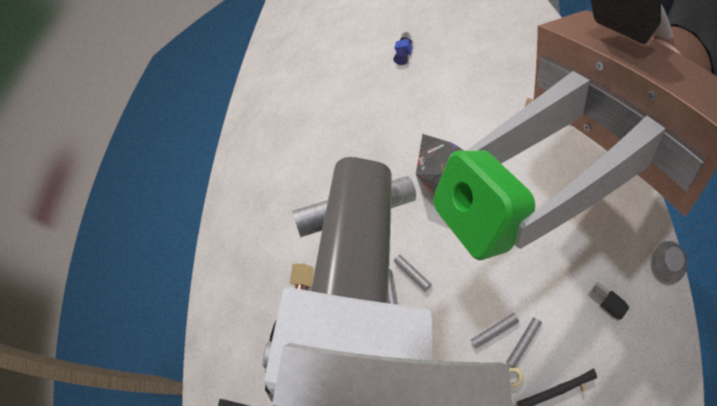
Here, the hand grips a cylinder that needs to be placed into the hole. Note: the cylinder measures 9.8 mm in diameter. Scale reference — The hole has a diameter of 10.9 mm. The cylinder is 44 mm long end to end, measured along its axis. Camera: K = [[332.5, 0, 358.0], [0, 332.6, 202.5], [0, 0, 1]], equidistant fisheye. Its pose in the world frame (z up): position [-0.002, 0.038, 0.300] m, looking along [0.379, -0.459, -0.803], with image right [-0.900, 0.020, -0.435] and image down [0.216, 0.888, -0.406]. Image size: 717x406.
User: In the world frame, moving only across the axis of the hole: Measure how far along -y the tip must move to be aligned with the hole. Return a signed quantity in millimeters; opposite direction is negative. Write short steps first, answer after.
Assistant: Move toward the bottom of the picture ≈ 5.4 mm, along [0.11, 0.88, -0.46]
Move to the far side ≈ -6.2 mm, along [0.73, -0.38, -0.57]
y: 5.4 × 0.88 + -6.2 × -0.38 = 7.1 mm
So: -7.1

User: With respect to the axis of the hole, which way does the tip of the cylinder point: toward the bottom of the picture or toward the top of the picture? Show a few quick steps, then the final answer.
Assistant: Tip at (410, 188)
30 mm back along its center line: (333, 212)
If it were straight, that would be at (334, 196)
The difference has a component of 15.7 px toward the bottom of the picture
At about 2.95 px/mm, that's 15.7 / 2.95 = 5.3 mm
Its rear end leans asin(5.3 / 30) = 10° that way, so its tip points toward the top of the picture
So: up

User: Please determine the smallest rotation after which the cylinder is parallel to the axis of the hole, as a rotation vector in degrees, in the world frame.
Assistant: [6, -15, 0]

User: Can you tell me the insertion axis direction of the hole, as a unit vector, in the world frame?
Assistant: [-0.68, -0.27, -0.68]

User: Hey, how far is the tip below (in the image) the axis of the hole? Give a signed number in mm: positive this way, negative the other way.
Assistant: -5.4

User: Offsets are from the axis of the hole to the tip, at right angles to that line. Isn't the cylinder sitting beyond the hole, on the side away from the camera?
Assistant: Yes

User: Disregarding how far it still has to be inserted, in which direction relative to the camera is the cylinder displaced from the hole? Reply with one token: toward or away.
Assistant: away

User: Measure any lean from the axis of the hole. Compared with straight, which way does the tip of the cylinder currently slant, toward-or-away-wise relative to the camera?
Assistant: Toward the camera
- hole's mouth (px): (462, 196)
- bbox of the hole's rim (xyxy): [453, 182, 471, 210]
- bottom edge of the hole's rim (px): (463, 210)
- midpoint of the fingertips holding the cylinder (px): (355, 198)
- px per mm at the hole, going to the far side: 1.7
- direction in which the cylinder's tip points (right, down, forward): [0.94, -0.29, 0.20]

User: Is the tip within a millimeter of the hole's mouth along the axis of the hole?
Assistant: no
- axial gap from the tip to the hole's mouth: 19.6 mm
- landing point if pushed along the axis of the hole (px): (450, 184)
